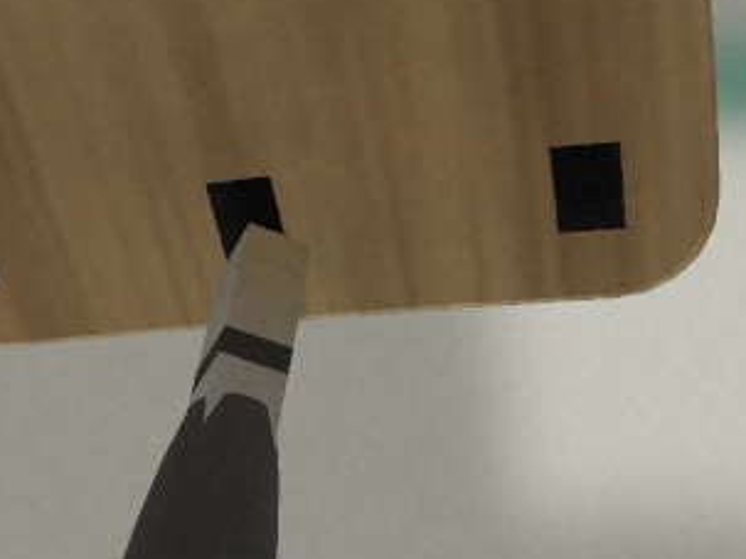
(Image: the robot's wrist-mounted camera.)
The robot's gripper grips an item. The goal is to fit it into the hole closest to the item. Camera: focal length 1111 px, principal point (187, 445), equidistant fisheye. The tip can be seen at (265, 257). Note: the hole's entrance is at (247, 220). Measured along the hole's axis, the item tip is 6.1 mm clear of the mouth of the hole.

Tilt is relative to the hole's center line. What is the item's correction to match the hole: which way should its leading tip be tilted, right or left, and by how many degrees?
Right, 7 degrees
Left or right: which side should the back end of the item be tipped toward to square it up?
Left
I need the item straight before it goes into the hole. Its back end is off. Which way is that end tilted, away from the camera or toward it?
Away from the camera.
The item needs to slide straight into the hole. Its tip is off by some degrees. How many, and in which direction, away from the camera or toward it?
19 degrees, toward the camera.
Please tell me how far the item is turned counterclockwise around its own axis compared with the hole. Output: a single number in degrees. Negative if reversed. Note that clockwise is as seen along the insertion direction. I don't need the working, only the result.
-36
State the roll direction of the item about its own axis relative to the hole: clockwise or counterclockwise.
Clockwise
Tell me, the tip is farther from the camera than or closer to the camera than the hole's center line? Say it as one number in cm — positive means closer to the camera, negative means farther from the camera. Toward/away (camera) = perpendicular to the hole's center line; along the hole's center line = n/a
+0.09
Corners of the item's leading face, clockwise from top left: (249, 220), (312, 243), (279, 292), (220, 271)
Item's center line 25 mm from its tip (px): (204, 543)
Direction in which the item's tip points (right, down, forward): [0.20, -0.86, 0.46]
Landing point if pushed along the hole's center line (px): (278, 221)
